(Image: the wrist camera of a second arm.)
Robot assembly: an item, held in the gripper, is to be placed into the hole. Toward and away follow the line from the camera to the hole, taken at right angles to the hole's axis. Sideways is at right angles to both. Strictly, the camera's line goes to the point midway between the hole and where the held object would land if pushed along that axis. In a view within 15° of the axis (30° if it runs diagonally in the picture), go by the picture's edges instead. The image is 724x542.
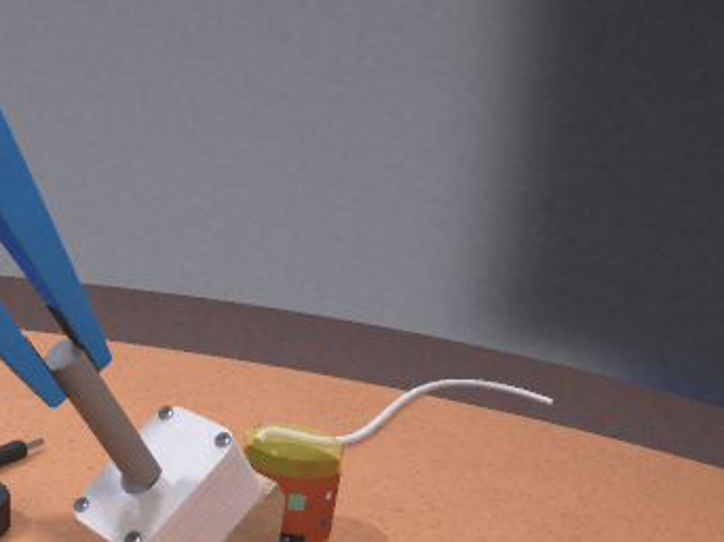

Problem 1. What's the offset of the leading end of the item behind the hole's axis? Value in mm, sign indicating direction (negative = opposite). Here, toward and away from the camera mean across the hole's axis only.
-6

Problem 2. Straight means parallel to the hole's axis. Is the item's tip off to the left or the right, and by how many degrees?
The left, 2°

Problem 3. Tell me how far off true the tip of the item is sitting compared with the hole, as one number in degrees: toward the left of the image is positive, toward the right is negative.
2°

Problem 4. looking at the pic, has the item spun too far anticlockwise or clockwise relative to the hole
clockwise

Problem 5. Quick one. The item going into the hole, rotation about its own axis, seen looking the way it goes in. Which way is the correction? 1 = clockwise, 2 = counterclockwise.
2

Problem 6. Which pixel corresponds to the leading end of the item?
[144, 470]

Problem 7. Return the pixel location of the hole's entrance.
[140, 474]

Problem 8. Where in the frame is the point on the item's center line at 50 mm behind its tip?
[82, 379]

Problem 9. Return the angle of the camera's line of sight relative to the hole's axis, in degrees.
49°

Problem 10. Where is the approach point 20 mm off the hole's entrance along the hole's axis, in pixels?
[115, 442]

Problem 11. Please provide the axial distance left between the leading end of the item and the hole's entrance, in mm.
6 mm

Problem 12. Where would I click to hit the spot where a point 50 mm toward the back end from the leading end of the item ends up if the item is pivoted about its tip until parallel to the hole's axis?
[77, 382]

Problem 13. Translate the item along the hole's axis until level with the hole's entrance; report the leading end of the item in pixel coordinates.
[151, 480]
